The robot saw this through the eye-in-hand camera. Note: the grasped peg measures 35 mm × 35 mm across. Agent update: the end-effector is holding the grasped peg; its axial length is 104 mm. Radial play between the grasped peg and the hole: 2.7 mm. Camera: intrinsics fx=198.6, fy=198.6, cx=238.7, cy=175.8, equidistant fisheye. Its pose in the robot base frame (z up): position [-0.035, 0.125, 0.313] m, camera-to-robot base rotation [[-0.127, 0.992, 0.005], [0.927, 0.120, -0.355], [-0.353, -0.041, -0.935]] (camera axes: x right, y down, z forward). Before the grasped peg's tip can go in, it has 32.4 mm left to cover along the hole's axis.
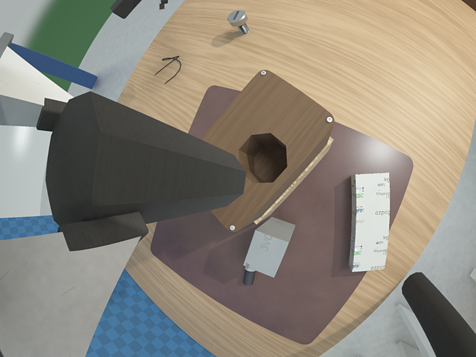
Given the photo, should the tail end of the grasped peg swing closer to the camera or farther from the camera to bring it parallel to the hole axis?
Farther
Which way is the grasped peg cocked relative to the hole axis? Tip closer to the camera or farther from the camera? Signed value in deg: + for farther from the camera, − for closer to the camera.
3
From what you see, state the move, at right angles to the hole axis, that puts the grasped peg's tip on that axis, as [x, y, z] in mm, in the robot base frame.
[-20.5, 18.4, 0.0]
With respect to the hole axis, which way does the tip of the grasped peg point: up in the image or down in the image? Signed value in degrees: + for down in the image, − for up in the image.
1
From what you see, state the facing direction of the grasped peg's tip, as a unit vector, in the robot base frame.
[0.02, -0.05, -1.00]
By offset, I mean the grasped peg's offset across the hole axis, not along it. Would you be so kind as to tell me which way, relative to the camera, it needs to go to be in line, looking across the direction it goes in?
Toward the camera
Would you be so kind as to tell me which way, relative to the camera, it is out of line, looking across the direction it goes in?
Away from the camera
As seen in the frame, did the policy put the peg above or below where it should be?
Below
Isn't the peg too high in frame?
No
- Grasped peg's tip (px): (220, 179)
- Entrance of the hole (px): (262, 157)
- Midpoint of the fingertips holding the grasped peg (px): (111, 168)
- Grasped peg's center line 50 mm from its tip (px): (178, 174)
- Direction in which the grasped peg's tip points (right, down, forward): [0.30, 0.05, 0.95]
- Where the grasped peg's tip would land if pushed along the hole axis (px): (237, 180)
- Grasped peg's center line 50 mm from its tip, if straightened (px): (173, 176)
